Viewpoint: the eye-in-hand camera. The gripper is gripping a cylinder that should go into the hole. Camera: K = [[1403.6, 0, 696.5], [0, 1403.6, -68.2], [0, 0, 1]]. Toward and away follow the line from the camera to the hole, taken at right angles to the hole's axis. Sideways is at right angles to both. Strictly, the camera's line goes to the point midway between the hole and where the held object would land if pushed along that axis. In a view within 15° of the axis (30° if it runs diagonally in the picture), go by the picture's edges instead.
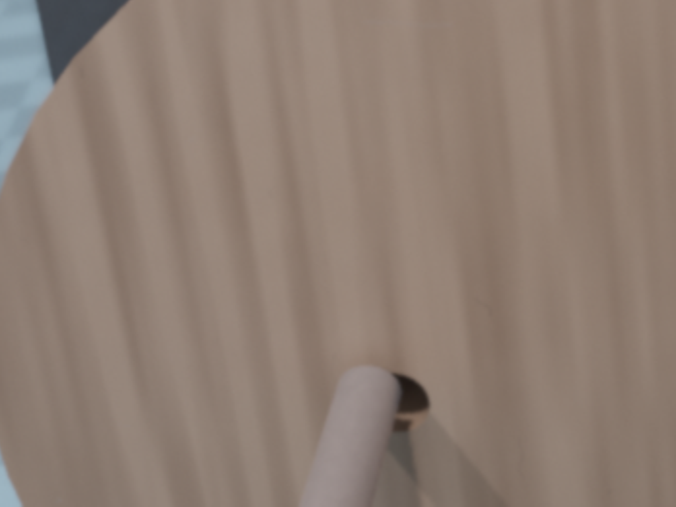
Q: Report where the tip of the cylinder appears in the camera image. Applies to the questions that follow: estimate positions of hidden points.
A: (369, 389)
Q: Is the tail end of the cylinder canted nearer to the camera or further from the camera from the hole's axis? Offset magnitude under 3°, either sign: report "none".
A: Further
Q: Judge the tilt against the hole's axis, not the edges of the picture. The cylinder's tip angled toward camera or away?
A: toward
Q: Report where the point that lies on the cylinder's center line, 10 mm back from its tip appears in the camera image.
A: (339, 492)
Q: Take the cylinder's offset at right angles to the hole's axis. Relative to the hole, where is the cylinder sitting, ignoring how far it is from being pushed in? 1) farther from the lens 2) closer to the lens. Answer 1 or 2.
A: 2
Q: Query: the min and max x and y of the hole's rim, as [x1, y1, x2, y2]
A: [360, 373, 430, 432]
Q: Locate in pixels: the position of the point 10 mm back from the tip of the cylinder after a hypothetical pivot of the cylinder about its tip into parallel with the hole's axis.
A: (336, 476)
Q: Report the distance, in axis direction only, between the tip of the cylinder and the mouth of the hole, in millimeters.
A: 0.5 mm
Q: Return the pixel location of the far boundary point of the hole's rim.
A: (385, 430)
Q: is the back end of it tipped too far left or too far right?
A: right
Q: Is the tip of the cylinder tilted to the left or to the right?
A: The tip is tilted to the left.
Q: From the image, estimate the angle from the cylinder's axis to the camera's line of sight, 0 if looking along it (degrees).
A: 45°
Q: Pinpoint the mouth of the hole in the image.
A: (395, 403)
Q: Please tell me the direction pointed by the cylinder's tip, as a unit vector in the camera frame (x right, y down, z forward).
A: [0.00, -0.44, 0.90]
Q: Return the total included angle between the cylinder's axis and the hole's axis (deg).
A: 8°
